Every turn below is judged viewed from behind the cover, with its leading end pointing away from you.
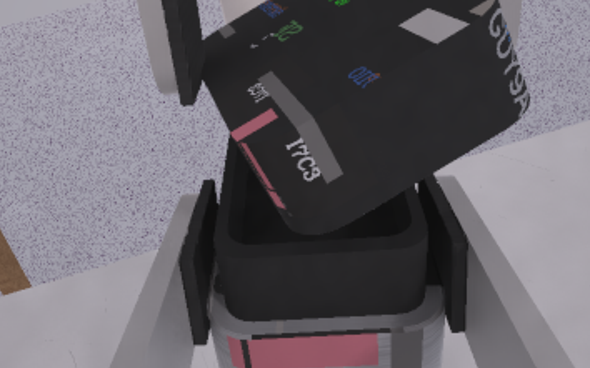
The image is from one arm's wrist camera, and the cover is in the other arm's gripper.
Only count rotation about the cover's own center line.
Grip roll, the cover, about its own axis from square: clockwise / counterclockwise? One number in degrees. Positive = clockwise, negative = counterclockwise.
-17
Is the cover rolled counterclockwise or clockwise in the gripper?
Counterclockwise
